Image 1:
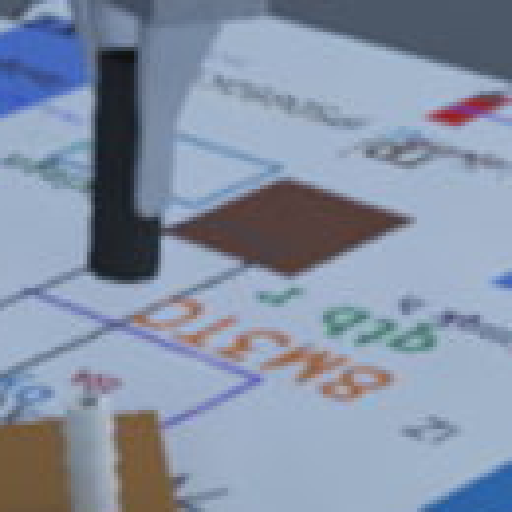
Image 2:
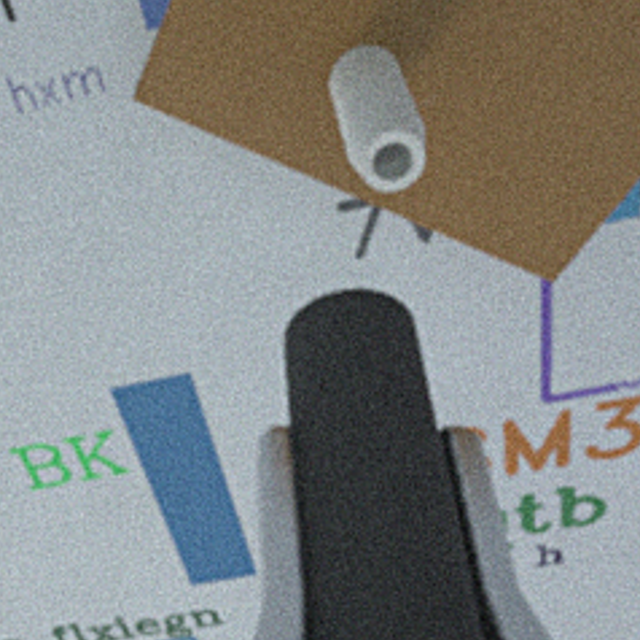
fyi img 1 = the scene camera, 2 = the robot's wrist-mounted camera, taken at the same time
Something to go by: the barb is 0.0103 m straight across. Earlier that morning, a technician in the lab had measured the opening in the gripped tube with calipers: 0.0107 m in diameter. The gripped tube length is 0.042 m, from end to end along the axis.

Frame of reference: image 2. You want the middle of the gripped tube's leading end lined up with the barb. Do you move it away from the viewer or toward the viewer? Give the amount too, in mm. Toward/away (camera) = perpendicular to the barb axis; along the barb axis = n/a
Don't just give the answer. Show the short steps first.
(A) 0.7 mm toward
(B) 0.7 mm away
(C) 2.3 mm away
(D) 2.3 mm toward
Image 2: leading end at (349, 336), barb at (392, 162)
Image 1: leading end at (123, 271), barb at (86, 401)
Let g be the gap along the axis, d the offset away from image 2's camera, and s the offset to the right in image 2
s ≈ -9.8 mm
In image 2 it looks 15.0 mm out along the axis: 0.47 g + 0.88 d + 0.08 s = 15.0
In image 1 it looks 24.2 mm out along the axis: 0.9 g + 0.32 d + 0.3 s = 24.2
Solving: g = 29.4 mm, d = 2.3 mm
Final answer: D
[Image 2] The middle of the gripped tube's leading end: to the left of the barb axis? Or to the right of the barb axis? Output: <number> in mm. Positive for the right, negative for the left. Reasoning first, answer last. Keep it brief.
Leading end at (349, 336), barb at (392, 162)
Gap along the axis ≈ 29.3 mm
Pushed straight on, it lands at (321, 202)
Its miss has a component of 79.0 px to the left
Scale that way ≈ 8.03 px/mm
Offset = 79.0 / 8.03 = 9.8 mm
Final answer: -9.8
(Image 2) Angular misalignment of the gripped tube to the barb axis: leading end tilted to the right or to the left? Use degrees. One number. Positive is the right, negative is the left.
3
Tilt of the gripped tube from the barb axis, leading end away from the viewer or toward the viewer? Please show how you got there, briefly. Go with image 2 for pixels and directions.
Leading end at (349, 336)
30 mm back along its center line: (384, 586)
If it were straight, that would be at (393, 556)
The difference has a component of 29.8 px away from the viewer
At about 7.68 px/mm, that's 29.8 / 7.68 = 3.9 mm
Its tail end leans asin(3.9 / 30) = 7° that way, so its leading end points toward the viewer
Final answer: Toward
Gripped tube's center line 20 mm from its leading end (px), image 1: (129, 170)
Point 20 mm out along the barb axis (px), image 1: (79, 308)
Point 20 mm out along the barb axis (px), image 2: (421, 244)
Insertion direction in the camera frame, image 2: [0.00, -0.67, 0.74]
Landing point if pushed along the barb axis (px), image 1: (132, 409)
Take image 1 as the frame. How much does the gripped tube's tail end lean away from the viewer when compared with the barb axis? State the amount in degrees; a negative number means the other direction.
4
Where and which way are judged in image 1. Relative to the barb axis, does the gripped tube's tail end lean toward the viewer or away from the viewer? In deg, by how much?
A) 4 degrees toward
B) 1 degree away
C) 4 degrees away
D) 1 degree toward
C
